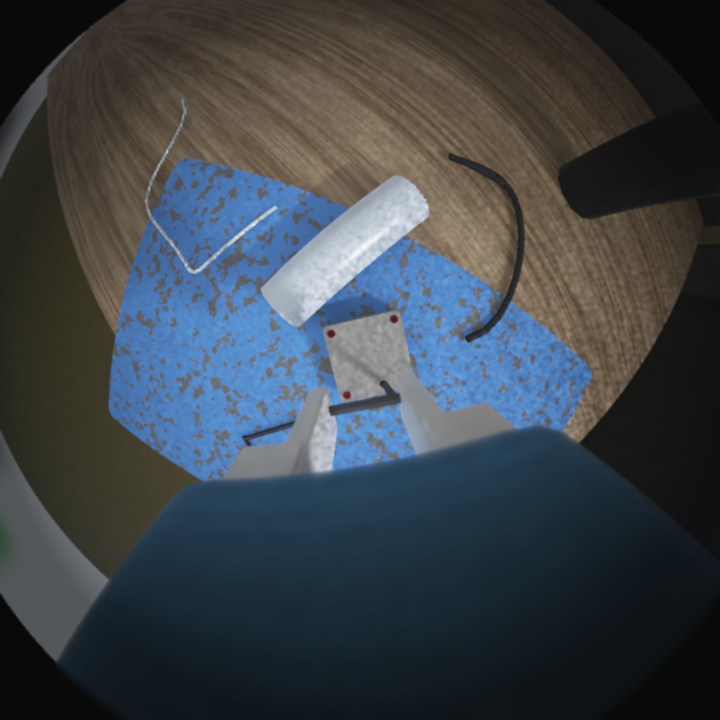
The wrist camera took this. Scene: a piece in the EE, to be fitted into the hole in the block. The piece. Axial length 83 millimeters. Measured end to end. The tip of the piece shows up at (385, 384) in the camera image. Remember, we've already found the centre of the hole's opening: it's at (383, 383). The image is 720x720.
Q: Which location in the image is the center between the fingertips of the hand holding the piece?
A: (365, 401)

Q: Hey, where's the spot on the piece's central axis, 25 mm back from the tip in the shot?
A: (387, 387)

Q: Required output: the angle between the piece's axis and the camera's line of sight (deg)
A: 5

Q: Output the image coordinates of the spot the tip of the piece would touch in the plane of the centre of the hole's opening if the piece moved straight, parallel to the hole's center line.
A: (384, 383)

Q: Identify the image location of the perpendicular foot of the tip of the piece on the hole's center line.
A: (383, 384)

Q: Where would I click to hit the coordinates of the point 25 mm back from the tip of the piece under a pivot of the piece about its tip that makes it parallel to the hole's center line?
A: (389, 396)

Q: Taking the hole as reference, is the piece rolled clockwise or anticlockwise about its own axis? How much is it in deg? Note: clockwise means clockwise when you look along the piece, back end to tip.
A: Hard to tell from this view: probably between 10° clockwise and 26° anticlockwise. I'd look again from closer, or from another side.

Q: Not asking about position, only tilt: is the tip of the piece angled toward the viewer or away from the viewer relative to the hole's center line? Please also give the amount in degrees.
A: 14° away

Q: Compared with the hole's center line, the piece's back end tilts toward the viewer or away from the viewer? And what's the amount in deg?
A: 14° toward
